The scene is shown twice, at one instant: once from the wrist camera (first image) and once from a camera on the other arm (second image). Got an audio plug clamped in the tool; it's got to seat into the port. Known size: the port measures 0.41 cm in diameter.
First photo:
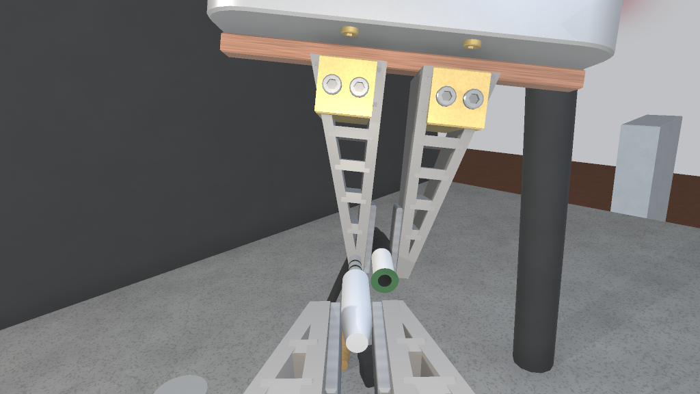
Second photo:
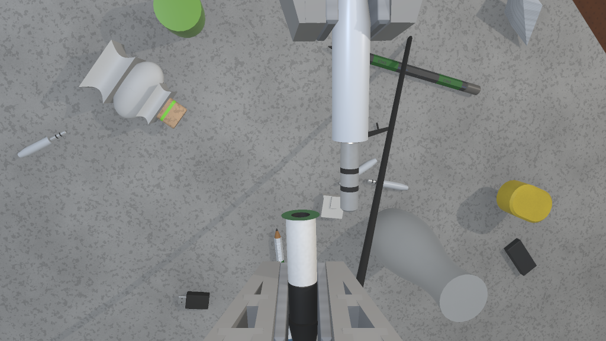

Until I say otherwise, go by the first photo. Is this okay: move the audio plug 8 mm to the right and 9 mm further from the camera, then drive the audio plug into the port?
No. Tilt the audio plug's tail end 5° further from the camera, pivoting on its tip. Then make that move, and slide it straight in.
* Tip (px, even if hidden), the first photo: (355, 259)
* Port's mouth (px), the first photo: (384, 280)
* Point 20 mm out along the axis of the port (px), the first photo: (390, 321)
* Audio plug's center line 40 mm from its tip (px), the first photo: (356, 339)
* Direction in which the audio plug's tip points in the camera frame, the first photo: [0.00, -0.25, 0.97]
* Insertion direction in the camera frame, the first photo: [0.00, -0.33, 0.94]
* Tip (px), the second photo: (349, 210)
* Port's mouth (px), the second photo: (300, 214)
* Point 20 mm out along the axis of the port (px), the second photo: (297, 121)
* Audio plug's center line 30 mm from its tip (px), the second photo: (350, 49)
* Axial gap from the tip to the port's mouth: 3 mm
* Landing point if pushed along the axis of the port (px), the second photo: (349, 224)
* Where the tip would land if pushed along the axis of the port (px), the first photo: (354, 254)
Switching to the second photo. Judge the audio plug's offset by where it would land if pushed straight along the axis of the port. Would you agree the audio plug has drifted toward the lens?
Yes
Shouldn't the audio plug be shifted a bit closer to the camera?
No
